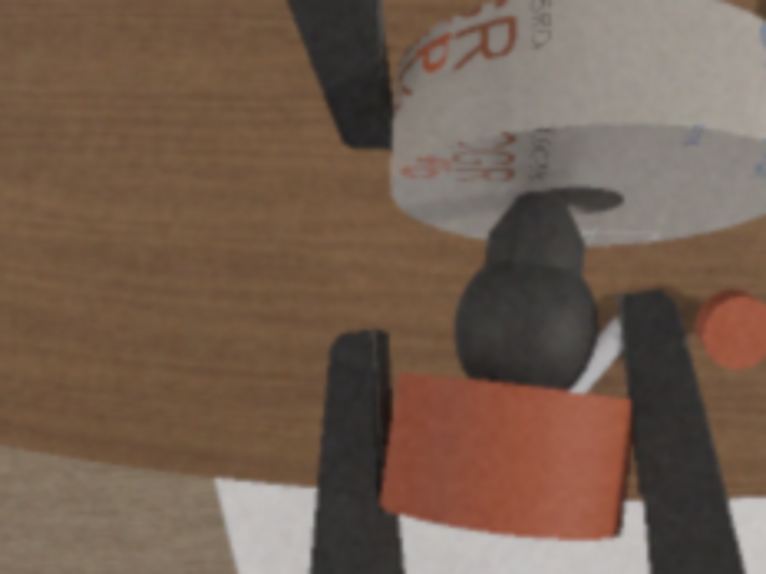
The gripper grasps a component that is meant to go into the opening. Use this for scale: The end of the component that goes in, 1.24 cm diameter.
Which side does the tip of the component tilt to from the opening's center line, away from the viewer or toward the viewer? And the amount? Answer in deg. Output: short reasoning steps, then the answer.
If it were straight, the component would be seen about 73° from end-on
It's seen about 76° from end-on
Its rear end leans 76 - 73 = 3° away from the viewer, so its tip points toward the viewer
So: 3° toward
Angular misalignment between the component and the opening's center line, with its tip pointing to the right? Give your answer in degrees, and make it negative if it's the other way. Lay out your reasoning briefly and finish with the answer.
Tip at (542, 198)
30 mm back along its center line: (512, 434)
If it were straight, that would be at (544, 436)
The difference has a component of 32.6 px to the left
At about 8.3 px/mm, that's 32.6 / 8.3 = 3.9 mm
Its rear end leans asin(3.9 / 30) = 7° that way, so its tip points to the right
So: +7
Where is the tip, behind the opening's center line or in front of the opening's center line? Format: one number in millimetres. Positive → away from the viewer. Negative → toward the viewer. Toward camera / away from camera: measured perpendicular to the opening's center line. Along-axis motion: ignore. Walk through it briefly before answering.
Tip at (542, 198), opening at (573, 201)
Gap along the axis ≈ 0.6 mm
Pushed straight in, it lands at (541, 194)
Its miss has a component of 8.5 px toward the viewer
Scale that way ≈ 2.19 px/mm
Offset = 8.5 / 2.19 = 3.9 mm
So: -3.9
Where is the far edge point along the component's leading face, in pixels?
(542, 203)
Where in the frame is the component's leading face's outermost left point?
(518, 195)
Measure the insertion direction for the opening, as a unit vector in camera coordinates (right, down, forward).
[0.00, -0.93, 0.37]
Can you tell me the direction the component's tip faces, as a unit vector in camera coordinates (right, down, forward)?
[0.13, -0.94, 0.32]
